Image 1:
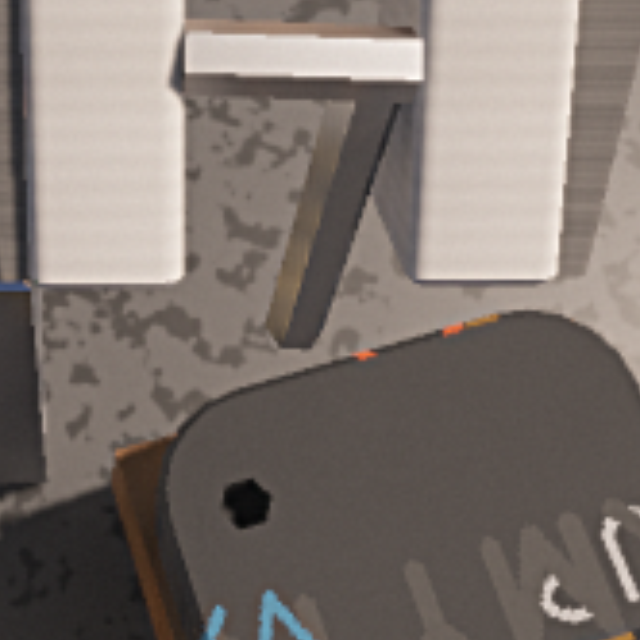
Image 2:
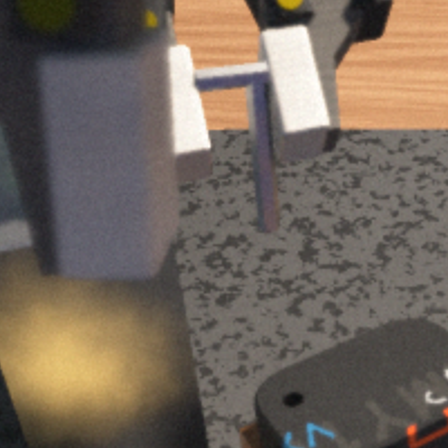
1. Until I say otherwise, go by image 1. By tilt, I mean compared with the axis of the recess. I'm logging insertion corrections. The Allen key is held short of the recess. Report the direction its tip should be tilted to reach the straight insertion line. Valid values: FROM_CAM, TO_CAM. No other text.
FROM_CAM
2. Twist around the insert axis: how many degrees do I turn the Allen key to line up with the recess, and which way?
16°, counterclockwise
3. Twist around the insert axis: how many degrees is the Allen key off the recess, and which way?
16°, clockwise
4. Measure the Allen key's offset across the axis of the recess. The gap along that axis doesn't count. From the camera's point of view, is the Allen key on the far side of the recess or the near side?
The far side
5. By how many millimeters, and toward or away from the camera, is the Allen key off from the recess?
1.3 mm away from the camera.
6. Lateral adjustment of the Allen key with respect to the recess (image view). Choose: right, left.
Left
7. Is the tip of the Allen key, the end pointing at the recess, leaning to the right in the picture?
No
